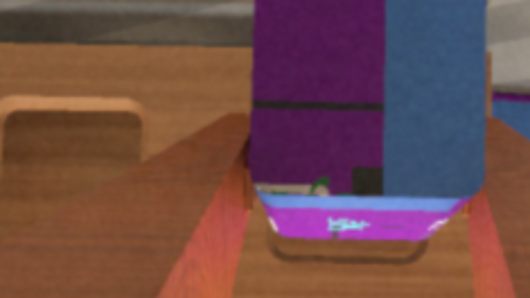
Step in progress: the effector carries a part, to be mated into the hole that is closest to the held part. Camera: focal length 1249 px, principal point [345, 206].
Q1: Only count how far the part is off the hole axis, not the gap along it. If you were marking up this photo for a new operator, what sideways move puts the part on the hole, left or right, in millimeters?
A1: Left, 1.1 mm

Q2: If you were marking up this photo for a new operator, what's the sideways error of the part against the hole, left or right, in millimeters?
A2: Right, 1.1 mm
